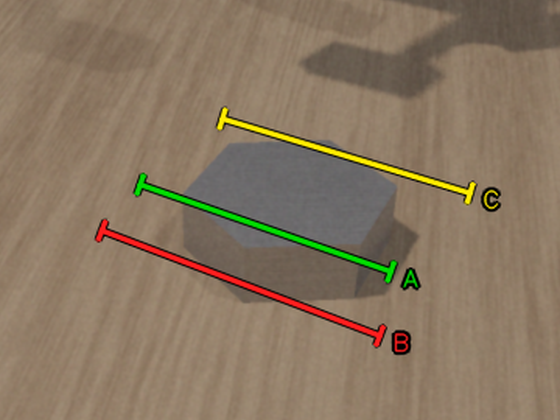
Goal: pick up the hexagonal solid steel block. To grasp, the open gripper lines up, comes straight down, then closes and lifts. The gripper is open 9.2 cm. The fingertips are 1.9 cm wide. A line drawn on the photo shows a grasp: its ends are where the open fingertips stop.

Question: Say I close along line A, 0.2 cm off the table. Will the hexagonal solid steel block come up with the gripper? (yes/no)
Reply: yes
